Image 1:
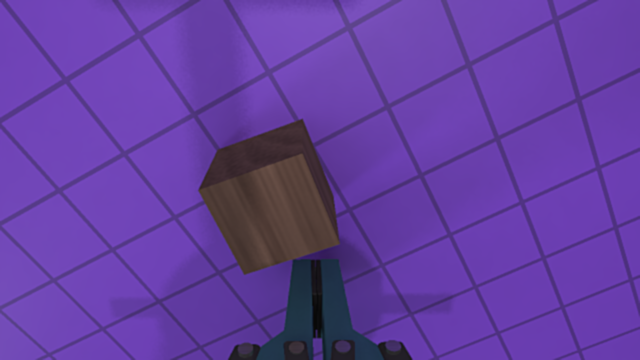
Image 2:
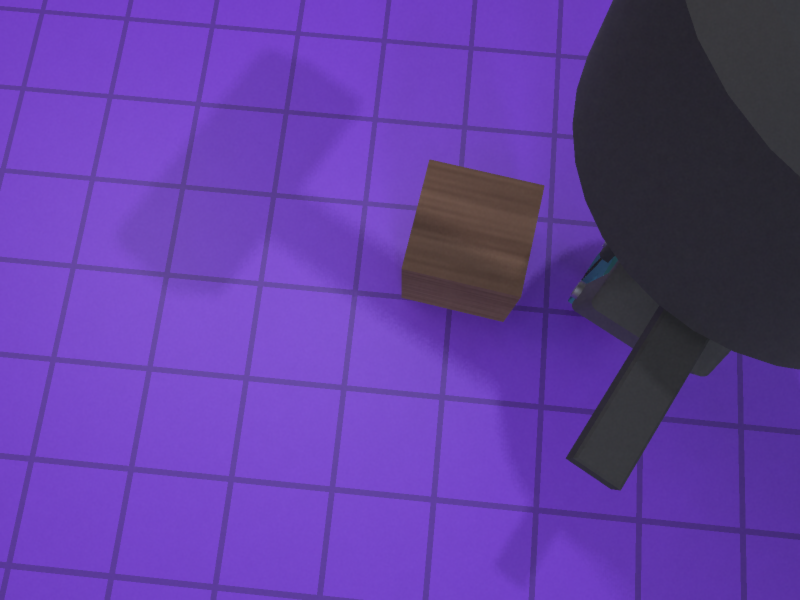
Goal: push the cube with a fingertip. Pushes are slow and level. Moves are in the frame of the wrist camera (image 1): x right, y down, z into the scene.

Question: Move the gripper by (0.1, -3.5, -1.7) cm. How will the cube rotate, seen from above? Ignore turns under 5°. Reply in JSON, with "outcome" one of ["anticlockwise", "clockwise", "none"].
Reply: {"outcome": "anticlockwise"}

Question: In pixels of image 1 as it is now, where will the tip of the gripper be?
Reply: (318, 196)

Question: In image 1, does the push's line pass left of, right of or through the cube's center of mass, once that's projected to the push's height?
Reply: Right of it
